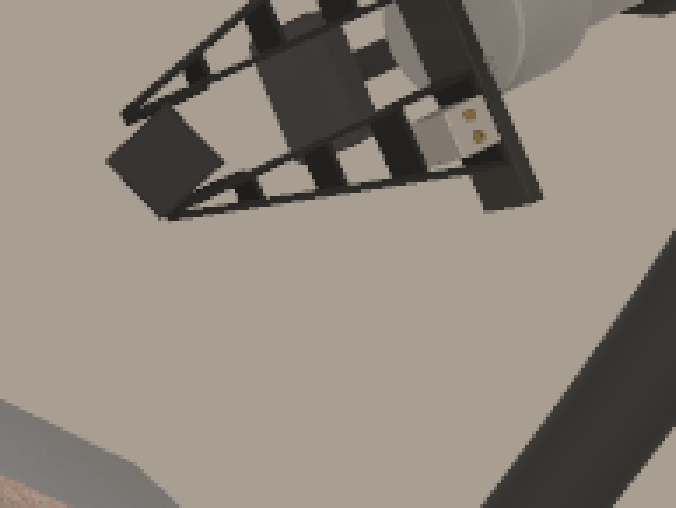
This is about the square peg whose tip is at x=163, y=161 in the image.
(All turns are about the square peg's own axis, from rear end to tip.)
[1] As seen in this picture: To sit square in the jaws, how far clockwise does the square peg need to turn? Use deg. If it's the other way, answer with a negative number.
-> 19
